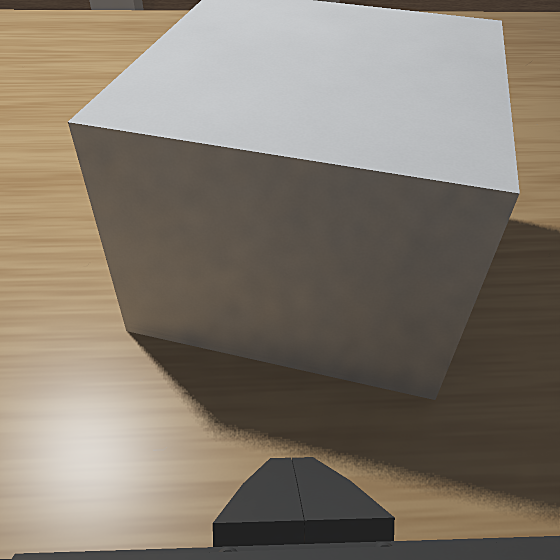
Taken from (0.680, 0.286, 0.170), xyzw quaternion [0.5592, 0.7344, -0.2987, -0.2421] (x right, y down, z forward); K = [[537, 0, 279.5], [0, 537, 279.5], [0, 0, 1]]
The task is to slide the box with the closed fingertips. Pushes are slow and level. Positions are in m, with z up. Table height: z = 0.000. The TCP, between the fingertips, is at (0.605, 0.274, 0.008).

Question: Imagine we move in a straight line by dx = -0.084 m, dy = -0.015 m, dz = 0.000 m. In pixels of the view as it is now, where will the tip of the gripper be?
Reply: (304, 285)

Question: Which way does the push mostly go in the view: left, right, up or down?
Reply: up

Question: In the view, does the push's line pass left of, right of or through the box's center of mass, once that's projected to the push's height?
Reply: Through it

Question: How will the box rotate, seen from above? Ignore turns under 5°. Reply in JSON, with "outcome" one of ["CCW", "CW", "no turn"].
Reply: {"outcome": "no turn"}
